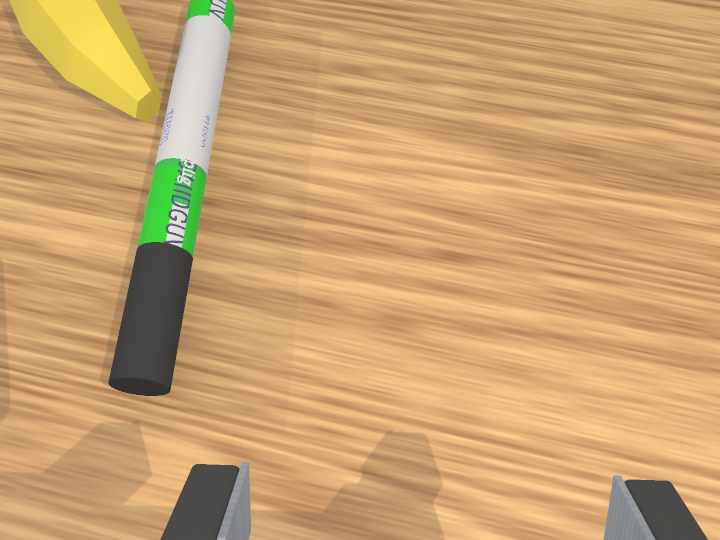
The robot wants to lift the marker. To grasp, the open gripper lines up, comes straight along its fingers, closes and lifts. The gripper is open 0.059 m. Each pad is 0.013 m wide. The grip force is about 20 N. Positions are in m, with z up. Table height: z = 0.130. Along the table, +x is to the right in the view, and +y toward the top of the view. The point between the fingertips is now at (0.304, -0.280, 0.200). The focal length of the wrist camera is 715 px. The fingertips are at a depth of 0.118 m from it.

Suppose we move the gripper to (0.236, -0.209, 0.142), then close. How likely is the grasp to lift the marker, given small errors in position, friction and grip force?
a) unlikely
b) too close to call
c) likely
c

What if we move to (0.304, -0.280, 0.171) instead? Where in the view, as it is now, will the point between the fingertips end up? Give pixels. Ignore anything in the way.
(416, 525)

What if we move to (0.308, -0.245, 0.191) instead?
(434, 324)

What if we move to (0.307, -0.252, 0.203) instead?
(439, 335)

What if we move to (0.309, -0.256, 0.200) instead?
(449, 361)

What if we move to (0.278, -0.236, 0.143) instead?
(303, 362)

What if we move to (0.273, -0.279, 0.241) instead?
(184, 439)
